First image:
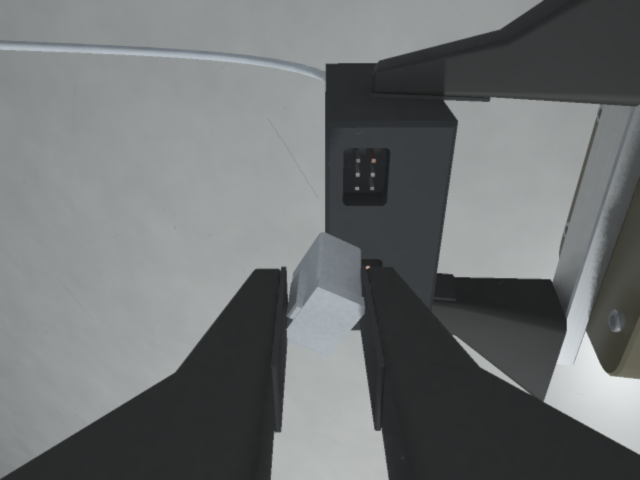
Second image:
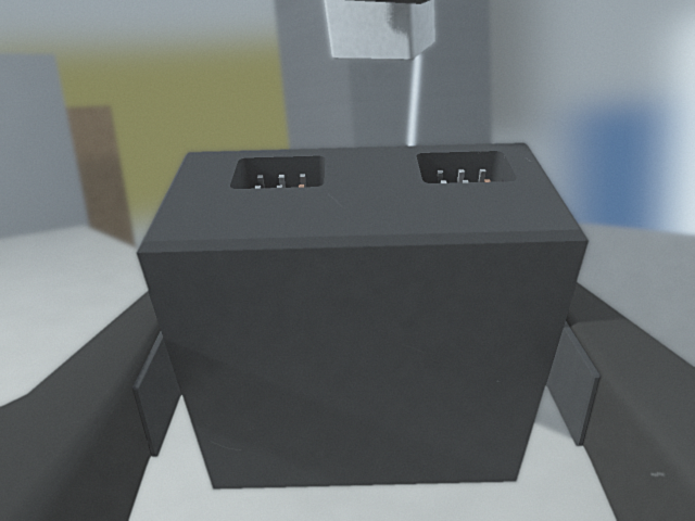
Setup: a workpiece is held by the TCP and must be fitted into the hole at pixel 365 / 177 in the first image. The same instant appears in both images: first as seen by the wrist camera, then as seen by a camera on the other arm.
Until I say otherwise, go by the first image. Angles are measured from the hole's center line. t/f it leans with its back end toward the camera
false

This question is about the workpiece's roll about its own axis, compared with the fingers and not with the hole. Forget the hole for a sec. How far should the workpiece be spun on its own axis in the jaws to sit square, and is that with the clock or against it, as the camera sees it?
28 degrees against the clock

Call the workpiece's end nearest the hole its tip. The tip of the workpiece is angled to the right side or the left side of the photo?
It is angled to the right side.

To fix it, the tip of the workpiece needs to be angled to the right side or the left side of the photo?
It needs to be angled to the left side.

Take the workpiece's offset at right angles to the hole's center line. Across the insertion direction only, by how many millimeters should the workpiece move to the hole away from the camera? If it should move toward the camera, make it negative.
-10 mm

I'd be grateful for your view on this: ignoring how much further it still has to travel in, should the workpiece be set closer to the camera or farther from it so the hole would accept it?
closer

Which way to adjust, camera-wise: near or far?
Near.

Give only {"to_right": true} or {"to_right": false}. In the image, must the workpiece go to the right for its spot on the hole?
{"to_right": true}

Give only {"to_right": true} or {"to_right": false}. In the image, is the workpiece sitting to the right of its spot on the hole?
{"to_right": false}

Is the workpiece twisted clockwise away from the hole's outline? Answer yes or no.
Yes

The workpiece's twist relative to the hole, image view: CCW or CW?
CW

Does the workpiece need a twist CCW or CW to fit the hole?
It needs a 29° twist CCW.
